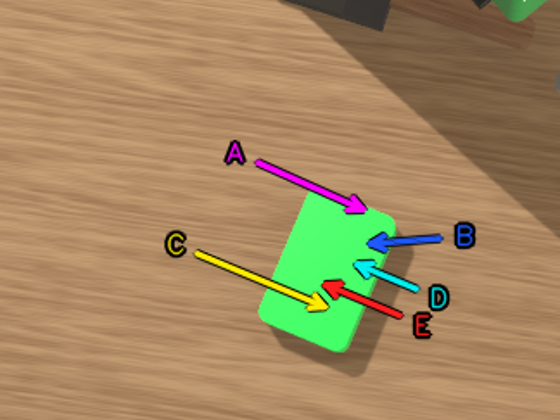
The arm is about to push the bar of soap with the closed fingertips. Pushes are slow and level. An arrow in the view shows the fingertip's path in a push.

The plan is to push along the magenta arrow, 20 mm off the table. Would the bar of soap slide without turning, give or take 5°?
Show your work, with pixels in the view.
The push goes from (258, 162) to (362, 209).
In the view, it goes mostly right.
The center of mass is at (328, 271).
The push's line passes above the center of mass.
Pushing right, above the center of mass, turns it clockwise.
Answer: No.
